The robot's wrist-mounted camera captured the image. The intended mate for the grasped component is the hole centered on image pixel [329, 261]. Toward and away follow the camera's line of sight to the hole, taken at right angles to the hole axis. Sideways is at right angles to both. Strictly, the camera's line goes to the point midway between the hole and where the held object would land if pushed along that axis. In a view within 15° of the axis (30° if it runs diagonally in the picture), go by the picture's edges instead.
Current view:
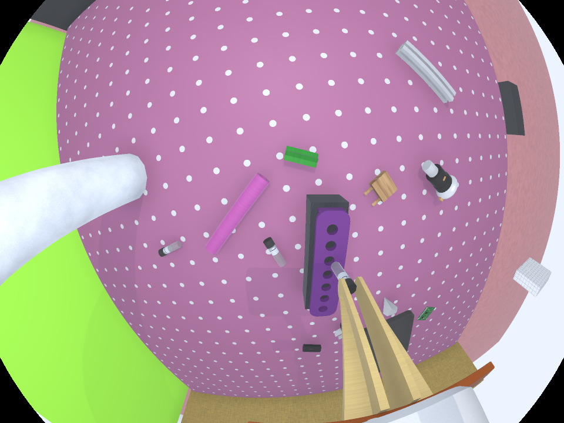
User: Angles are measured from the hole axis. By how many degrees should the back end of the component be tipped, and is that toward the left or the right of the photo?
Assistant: 6°, toward the left.
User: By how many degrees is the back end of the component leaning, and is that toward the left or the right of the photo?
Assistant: 6°, toward the right.
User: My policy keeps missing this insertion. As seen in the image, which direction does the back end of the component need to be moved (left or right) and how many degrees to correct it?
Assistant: Left, 6 degrees
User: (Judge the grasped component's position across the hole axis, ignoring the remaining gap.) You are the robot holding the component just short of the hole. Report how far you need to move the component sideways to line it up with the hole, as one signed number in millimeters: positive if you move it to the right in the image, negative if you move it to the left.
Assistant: -3.7 mm
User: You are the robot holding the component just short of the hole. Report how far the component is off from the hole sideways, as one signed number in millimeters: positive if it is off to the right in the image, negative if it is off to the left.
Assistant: +3.7 mm
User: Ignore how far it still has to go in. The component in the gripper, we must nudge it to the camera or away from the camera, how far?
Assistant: To the camera, 6.7 mm.
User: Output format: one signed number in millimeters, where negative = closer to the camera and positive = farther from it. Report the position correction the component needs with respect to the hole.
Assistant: -6.7
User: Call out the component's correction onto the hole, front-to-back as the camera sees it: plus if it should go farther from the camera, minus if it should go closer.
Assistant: -6.7 mm
